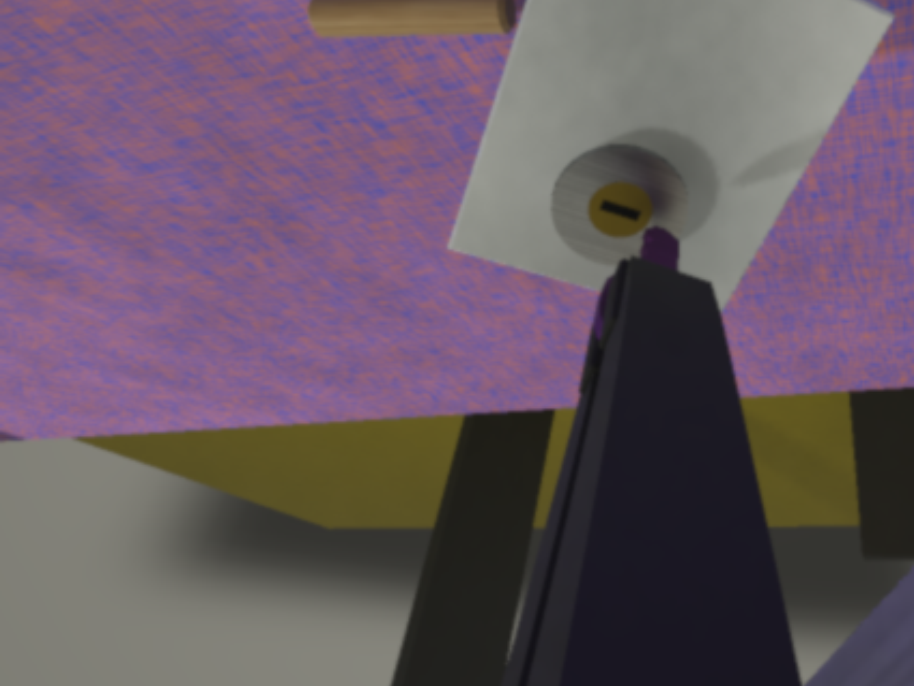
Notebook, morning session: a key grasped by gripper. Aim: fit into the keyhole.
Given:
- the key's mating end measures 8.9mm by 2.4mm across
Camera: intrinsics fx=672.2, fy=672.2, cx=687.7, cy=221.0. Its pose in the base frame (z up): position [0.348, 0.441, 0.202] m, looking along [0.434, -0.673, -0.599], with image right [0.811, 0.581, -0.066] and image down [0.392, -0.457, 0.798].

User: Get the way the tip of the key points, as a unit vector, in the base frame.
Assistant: [0.19, -0.36, -0.91]

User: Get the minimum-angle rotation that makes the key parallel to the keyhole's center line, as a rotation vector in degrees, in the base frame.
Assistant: [-1, 6, -3]

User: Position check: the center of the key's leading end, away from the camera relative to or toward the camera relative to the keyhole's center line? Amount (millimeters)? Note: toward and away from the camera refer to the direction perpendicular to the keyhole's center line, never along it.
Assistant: 4.4 mm away

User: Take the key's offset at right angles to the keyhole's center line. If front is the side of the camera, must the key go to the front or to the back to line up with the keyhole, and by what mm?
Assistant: To the front, 4.4 mm.

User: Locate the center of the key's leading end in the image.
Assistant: [659, 231]

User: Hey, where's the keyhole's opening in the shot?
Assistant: [620, 210]

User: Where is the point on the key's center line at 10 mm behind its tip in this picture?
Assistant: [657, 254]

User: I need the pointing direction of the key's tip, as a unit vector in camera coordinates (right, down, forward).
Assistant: [0.00, -0.49, 0.87]

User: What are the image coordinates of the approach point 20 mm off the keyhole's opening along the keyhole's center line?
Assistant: [622, 260]

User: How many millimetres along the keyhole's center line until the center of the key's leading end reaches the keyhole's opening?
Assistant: 3.7 mm

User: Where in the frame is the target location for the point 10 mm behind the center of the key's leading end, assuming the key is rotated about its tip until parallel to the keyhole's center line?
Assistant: [662, 256]

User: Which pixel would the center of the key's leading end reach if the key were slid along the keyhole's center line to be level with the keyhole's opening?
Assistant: [658, 223]

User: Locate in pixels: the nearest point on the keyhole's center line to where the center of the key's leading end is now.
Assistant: [620, 218]
